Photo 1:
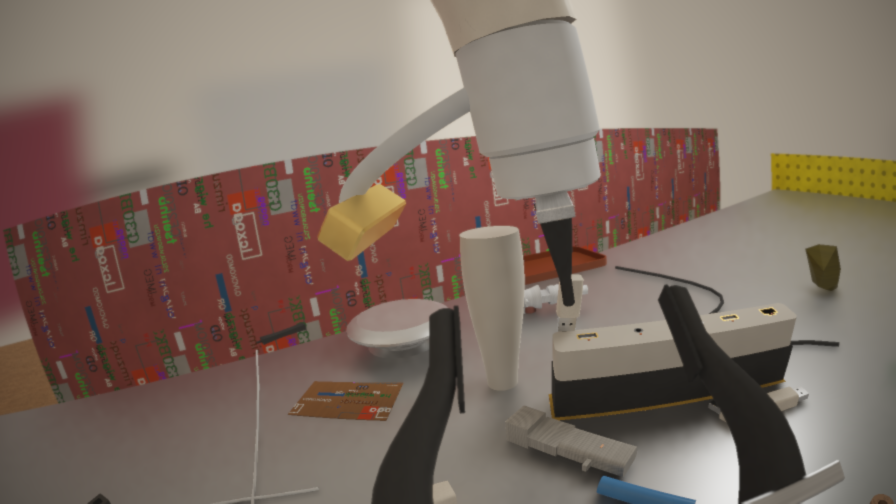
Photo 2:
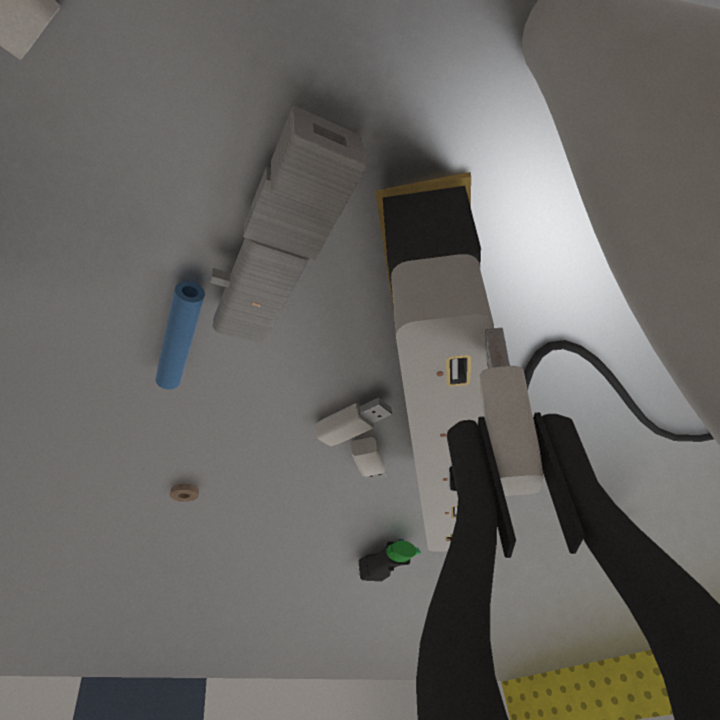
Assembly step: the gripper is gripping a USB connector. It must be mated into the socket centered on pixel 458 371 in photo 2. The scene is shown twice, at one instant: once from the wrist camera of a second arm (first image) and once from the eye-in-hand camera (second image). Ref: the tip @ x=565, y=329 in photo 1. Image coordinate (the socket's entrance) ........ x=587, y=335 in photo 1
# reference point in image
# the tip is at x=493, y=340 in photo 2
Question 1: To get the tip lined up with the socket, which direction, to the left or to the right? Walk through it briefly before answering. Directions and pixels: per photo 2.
Tip at x=493, y=340, socket at x=458, y=371
Gap along the axis ≈ 1.1 mm
Pushed straight in, it lands at x=492, y=337
Its miss has a component of 40.5 px to the right
Scale that way ≈ 3.73 px/mm
Offset = 40.5 / 3.73 = 10.9 mm
Answer: Left
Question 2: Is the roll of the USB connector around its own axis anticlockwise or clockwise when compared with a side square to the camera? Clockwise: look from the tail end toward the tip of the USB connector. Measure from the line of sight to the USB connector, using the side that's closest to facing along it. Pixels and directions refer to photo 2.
Clockwise
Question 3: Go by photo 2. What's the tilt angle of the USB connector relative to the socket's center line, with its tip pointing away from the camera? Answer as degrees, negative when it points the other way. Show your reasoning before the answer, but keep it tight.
If it were straight, the USB connector would be seen about 51° from end-on
It's seen about 58° from end-on
Its tail end leans 58 - 51 = 7° further from the camera, so its tip points nearer to the camera
Answer: -7
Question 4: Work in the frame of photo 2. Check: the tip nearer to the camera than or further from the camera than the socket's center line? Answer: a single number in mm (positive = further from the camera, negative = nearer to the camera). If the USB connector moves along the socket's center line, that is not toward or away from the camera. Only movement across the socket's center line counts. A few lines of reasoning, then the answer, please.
Photo 2: tip at x=493, y=340, socket at x=458, y=371
Photo 1: tip at x=565, y=329, socket at x=587, y=335
Let g be the gap along the axis, d the offset away from photo 2's camera, and s the offset to the right in photo 2
s ≈ 10.8 mm
In photo 2 it looks -6.5 mm out along the axis: 0.81 g + 0.59 d - 0.03 s = -6.5
In photo 1 it looks -14.8 mm across the axis (right is positive): 0.95 d - 0.33 s = -14.8
Solving: g = 1.0 mm, d = -11.8 mm
Answer: -11.8
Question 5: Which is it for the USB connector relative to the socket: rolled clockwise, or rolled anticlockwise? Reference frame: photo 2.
Anticlockwise
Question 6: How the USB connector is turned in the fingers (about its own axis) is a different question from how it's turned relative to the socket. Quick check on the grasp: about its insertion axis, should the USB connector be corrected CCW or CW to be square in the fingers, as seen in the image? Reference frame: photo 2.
CW
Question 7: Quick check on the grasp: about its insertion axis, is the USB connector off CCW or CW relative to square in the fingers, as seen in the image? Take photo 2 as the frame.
CCW
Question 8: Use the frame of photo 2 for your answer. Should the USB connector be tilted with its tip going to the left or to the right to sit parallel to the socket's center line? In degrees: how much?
3° left
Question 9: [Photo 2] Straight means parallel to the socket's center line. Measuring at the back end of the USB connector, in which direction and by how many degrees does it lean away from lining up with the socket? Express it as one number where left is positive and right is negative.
+3°
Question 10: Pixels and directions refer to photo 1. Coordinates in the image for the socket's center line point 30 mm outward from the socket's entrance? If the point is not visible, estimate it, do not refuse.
x=587, y=295
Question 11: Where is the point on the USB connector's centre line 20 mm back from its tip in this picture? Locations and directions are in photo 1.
x=568, y=303
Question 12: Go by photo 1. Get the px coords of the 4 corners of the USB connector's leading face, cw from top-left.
x=556, y=328, x=573, y=327, x=574, y=331, x=557, y=331
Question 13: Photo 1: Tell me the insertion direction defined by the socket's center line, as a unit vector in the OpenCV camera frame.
[0.13, 0.94, 0.31]
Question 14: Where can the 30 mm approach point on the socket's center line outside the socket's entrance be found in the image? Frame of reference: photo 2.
x=475, y=467
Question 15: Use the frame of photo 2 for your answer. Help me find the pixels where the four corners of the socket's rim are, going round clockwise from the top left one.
x=449, y=358, x=467, y=357, x=466, y=382, x=450, y=384
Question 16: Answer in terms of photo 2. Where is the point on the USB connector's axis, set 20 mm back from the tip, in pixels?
x=505, y=409
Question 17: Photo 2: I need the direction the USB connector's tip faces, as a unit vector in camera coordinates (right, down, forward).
[0.00, -0.85, 0.52]
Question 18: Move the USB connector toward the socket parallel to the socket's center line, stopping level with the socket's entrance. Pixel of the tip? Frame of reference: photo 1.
x=565, y=331
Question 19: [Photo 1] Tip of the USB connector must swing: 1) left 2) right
2
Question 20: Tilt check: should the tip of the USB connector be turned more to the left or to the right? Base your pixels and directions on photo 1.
right
